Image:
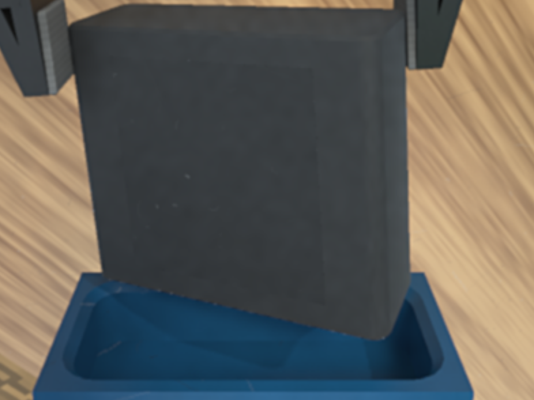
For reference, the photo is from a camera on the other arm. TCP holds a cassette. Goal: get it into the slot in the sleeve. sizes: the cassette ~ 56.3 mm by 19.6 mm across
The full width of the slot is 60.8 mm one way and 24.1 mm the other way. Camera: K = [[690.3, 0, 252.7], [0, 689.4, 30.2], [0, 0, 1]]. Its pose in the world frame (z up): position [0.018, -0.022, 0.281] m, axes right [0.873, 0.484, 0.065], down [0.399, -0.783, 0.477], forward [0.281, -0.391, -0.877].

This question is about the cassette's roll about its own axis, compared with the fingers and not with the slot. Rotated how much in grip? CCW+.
-25°

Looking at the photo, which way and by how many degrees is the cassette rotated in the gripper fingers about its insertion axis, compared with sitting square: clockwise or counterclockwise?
clockwise, 25°

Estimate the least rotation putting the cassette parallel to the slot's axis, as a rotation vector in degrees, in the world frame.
[1, -1, -4]

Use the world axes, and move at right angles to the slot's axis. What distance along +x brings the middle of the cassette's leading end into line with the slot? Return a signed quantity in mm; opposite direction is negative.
-1

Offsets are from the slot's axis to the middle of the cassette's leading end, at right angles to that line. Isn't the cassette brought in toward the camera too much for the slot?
No

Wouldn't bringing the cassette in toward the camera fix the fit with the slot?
Yes

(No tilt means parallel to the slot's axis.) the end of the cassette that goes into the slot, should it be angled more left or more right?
left

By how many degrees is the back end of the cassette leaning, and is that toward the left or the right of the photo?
4°, toward the left.

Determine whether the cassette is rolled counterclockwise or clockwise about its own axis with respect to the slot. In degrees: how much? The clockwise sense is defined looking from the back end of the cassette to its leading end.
25 deg clockwise

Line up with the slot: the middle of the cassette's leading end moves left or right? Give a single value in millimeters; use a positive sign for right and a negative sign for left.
0

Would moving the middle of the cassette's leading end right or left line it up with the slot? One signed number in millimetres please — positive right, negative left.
0

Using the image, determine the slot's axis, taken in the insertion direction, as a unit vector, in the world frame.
[0.45, -0.85, 0.26]

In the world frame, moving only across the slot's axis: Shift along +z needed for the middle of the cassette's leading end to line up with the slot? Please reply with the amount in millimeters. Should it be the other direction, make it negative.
6

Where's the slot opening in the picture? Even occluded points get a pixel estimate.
(253, 324)

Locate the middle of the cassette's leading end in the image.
(250, 277)

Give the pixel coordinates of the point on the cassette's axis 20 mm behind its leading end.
(242, 178)

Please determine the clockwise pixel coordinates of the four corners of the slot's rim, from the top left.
(98, 284), (408, 284), (440, 372), (65, 372)

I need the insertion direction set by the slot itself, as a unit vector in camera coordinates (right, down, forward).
[0.00, 0.97, 0.24]

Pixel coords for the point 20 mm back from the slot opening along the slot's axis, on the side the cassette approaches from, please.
(253, 223)

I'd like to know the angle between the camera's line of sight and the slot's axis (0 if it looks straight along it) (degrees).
53

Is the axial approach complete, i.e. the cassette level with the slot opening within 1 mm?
no

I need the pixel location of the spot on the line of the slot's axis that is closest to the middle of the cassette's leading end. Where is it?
(253, 297)

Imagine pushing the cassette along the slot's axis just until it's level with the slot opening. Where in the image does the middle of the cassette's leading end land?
(250, 303)

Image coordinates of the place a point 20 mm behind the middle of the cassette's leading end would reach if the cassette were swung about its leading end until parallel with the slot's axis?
(250, 178)

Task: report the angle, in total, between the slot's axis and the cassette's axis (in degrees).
4
